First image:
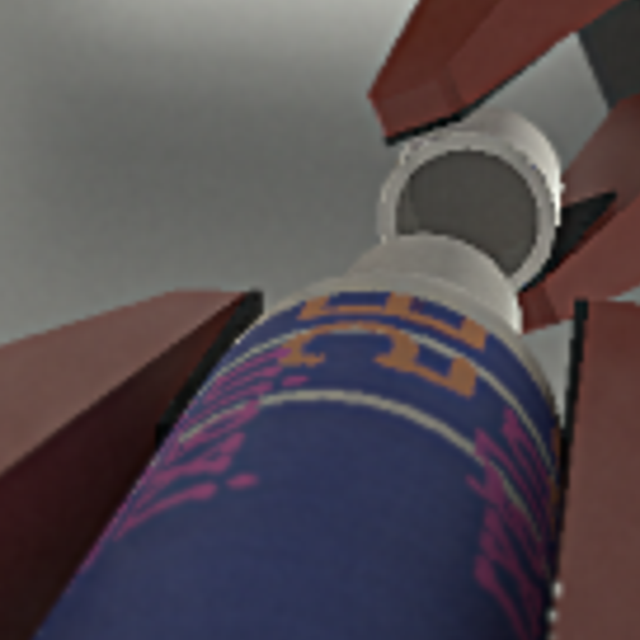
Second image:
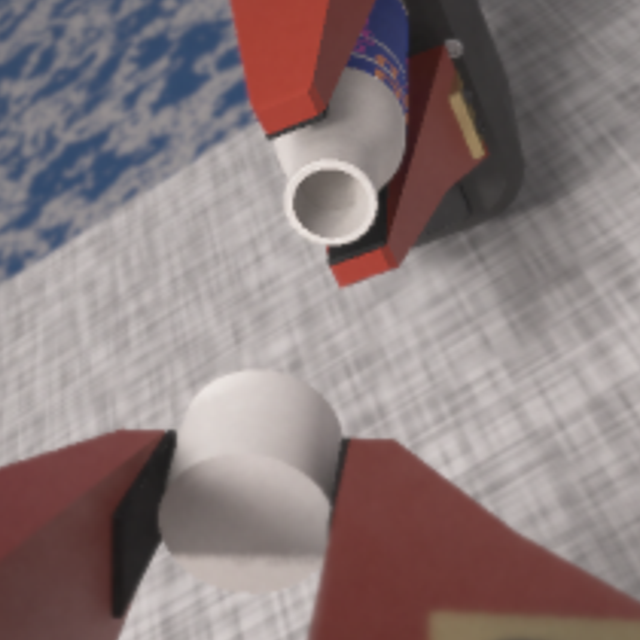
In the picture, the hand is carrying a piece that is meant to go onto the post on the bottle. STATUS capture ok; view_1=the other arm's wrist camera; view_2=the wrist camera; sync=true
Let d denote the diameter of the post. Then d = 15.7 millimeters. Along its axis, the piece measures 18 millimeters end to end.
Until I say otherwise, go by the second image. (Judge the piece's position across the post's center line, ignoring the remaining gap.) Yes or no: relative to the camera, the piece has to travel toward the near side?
Yes
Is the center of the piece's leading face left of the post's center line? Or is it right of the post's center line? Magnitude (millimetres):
Left, 4.5 mm
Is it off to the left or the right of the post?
left
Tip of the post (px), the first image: (425, 326)
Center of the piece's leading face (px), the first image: (466, 220)
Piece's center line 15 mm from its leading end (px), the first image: (476, 190)
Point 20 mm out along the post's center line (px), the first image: (447, 262)
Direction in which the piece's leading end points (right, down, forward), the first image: [-0.03, 0.14, -0.99]
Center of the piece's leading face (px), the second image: (262, 436)
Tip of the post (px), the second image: (330, 204)
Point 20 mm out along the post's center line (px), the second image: (323, 258)
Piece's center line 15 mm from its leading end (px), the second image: (249, 511)
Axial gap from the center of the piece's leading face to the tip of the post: 62.2 mm
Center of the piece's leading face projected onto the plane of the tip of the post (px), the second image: (300, 224)
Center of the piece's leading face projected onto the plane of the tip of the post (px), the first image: (406, 399)
